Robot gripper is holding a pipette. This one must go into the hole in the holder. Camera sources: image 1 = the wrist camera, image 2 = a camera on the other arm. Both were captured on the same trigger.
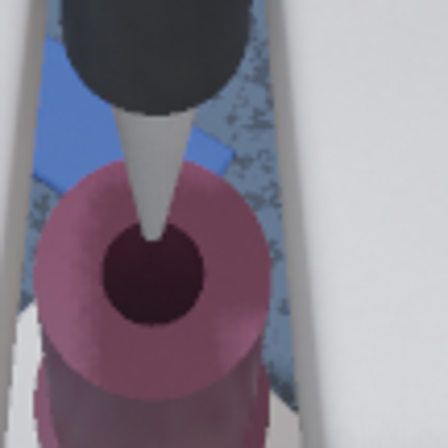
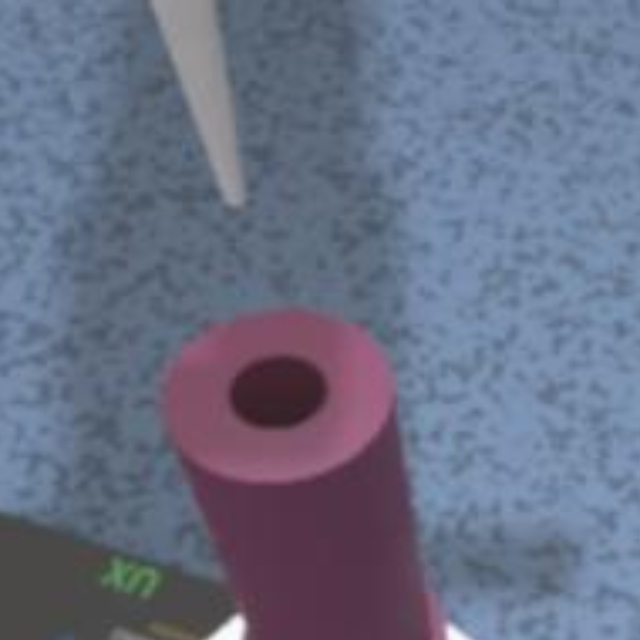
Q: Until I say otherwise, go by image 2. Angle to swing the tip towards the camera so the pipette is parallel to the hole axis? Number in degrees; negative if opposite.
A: -1
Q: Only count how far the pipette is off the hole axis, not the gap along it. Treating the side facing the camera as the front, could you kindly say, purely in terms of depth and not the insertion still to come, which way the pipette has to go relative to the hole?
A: Toward the front
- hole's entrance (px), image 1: [152, 272]
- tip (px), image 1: [152, 230]
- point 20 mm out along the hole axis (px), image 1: [153, 202]
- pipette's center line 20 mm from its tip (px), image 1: [153, 150]
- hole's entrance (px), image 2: [278, 392]
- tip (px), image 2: [236, 199]
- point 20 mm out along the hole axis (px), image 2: [234, 230]
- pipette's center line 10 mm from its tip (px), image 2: [208, 95]
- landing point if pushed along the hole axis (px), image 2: [281, 371]
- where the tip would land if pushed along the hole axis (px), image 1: [151, 302]
